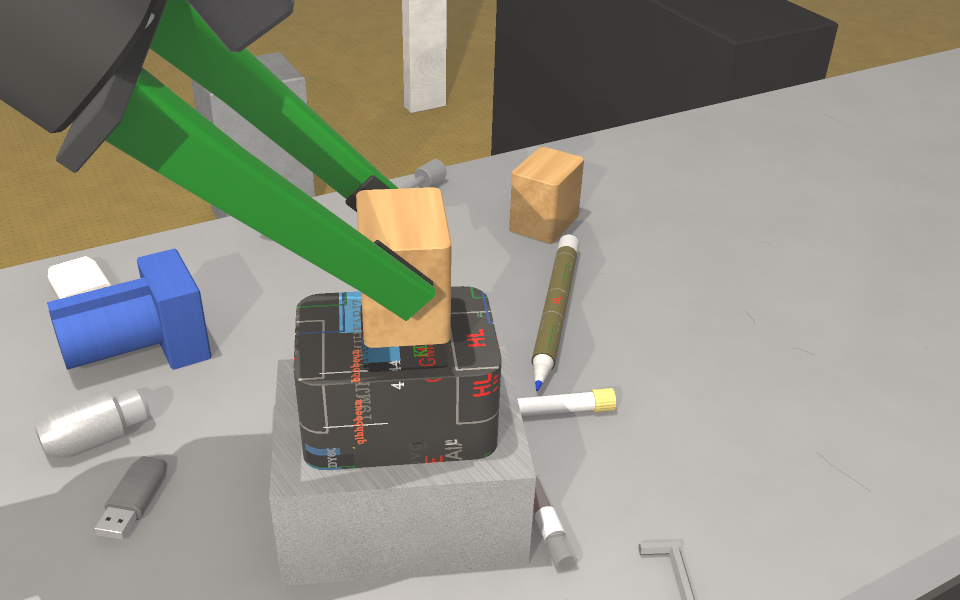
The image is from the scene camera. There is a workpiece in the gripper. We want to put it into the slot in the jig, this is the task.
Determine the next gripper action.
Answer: It's lined up and straight, so push it straight in.

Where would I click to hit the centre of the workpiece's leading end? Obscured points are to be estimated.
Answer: [404, 312]

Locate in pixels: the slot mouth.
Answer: [404, 333]

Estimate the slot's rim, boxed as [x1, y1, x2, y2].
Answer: [359, 297, 453, 372]

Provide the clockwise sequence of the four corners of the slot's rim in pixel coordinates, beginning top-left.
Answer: [359, 302], [442, 297], [453, 367], [363, 372]

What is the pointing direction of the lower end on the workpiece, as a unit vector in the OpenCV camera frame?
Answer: [-0.03, 0.81, 0.58]

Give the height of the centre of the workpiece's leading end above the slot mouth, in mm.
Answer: 10 mm

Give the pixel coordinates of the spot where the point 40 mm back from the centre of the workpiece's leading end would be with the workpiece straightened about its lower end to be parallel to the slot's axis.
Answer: [402, 219]

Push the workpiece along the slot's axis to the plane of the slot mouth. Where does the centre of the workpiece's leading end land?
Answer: [404, 333]
